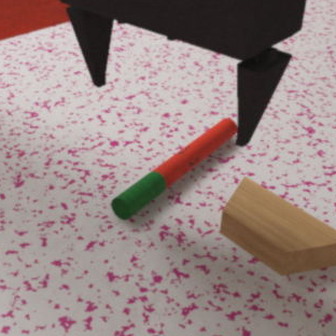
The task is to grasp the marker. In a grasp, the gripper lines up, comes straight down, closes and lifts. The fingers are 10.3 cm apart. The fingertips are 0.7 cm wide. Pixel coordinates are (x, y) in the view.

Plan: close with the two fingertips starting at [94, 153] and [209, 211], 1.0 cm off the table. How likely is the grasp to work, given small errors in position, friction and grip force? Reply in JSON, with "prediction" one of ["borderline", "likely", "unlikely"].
{"prediction": "borderline"}
